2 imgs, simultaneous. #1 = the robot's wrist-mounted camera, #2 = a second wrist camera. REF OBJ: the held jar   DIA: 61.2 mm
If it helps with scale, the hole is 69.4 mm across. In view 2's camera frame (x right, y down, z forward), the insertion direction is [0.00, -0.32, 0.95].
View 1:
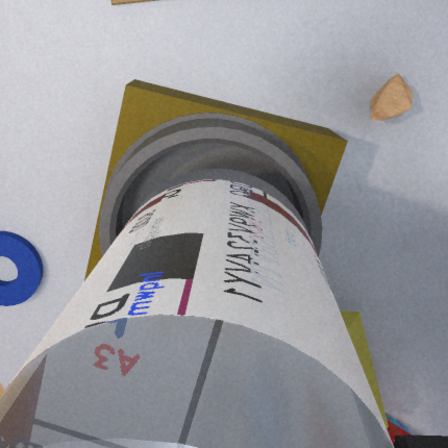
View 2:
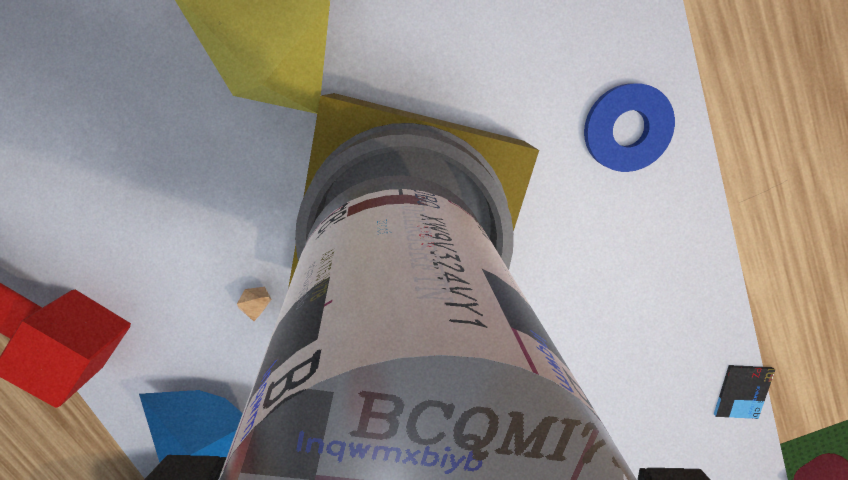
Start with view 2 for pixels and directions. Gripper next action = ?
Swing the held jar's tail end 6° to the left, pivoting on its leading end. Then guide it straight in.

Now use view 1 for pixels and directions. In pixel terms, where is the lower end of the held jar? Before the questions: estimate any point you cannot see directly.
(216, 257)

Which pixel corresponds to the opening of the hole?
(209, 237)

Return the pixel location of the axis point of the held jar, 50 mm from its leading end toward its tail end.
(206, 335)

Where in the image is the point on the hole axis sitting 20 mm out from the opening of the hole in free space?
(210, 260)

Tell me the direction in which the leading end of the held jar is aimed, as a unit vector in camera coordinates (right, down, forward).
[0.14, -0.25, 0.96]

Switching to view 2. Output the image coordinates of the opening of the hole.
(404, 245)

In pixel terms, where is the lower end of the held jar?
(397, 262)

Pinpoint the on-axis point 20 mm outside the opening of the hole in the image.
(402, 265)

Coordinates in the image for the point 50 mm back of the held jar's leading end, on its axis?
(406, 346)

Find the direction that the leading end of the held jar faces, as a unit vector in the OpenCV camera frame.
[-0.09, -0.36, 0.93]

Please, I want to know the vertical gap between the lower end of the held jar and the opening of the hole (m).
0.018 m

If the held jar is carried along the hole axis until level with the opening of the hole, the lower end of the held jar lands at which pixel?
(399, 245)

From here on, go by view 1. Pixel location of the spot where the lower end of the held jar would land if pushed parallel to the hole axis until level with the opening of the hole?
(214, 237)

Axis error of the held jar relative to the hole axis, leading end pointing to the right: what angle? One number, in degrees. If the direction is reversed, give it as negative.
5

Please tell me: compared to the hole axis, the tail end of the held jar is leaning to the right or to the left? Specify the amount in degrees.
left, 5°
